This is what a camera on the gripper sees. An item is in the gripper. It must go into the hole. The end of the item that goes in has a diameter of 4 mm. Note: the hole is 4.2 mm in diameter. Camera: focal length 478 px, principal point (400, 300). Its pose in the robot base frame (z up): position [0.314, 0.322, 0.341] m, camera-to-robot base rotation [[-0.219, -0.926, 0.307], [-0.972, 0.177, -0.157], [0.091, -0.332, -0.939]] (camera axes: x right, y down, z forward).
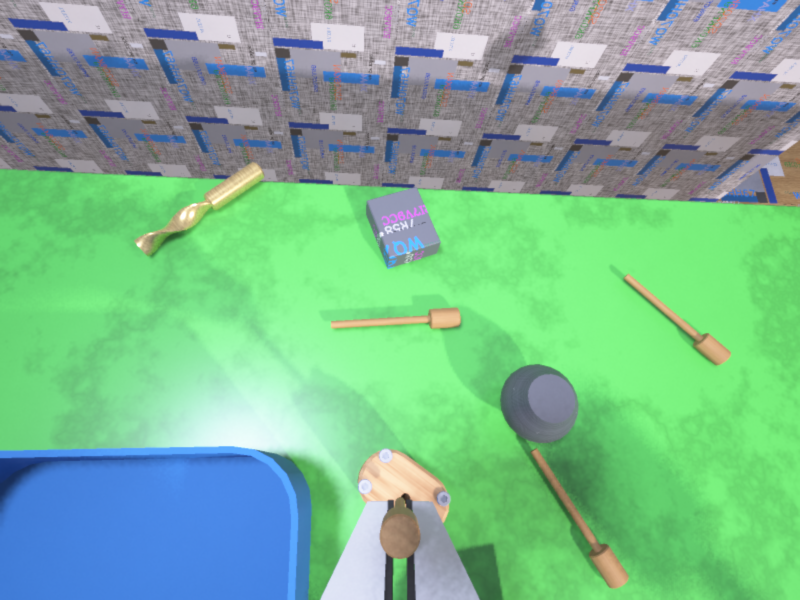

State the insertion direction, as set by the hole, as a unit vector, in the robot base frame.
[0.00, 0.00, -1.00]

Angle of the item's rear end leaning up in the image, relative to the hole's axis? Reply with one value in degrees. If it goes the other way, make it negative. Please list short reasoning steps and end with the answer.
Tip at (399, 502)
50 mm back along its center line: (399, 524)
If it were straight, that would be at (415, 513)
The difference has a component of 10.7 px down in the image
At about 3.62 px/mm, that's 10.7 / 3.62 = 3.0 mm
Its rear end leans asin(3.0 / 50) = 3° that way, so its tip points up in the image
Answer: -3

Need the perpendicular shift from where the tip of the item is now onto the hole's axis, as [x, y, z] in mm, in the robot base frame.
[0.2, -3.3, 0.0]

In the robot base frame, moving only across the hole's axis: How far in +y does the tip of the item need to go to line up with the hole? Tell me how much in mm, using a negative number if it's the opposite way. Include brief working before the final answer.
Move right ≈ 3.2 mm, along [-0.22, -0.98, 0.00]
Move down in the image ≈ -1.0 mm, along [-0.98, 0.22, 0.00]
y: 3.2 × -0.98 + -1.0 × 0.22 = -3.4 mm
Answer: -3.4

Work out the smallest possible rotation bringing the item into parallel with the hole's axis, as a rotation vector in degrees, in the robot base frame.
[6, 2, 0]

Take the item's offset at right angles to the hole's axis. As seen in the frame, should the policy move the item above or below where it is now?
Above

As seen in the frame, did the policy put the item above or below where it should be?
Below

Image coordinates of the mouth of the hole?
(405, 498)

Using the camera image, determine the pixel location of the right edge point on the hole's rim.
(410, 498)

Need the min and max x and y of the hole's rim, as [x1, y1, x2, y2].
[400, 493, 410, 503]

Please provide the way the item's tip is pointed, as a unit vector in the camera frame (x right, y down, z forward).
[0.00, 0.28, 0.96]

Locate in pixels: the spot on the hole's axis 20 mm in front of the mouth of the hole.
(410, 501)

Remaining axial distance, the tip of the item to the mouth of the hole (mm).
Unclear from nearly end-on: probably 1 to 24 mm. A look from the side would settle it.

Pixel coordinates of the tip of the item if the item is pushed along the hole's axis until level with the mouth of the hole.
(397, 501)

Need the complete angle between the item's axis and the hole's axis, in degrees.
6°
